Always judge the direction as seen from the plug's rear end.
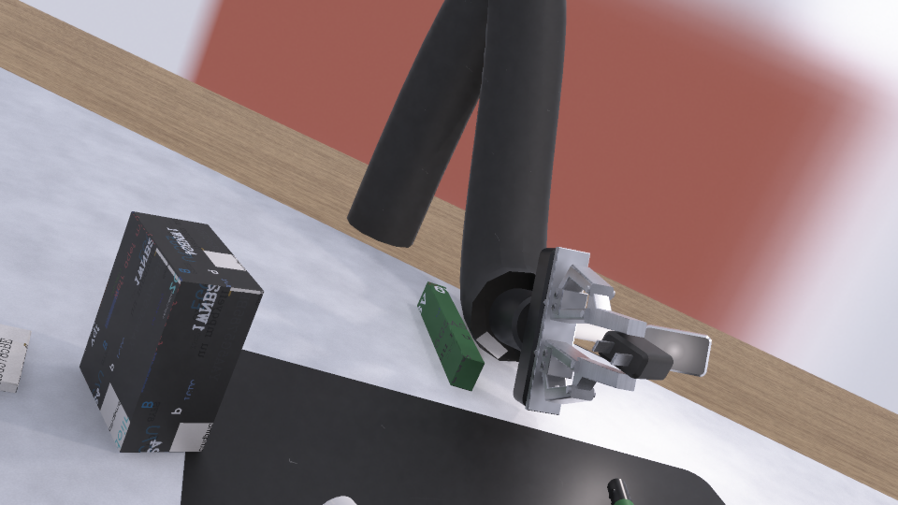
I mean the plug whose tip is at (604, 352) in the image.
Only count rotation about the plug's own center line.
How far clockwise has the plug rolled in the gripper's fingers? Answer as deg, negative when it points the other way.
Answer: -19.8
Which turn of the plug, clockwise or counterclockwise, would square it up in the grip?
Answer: Clockwise
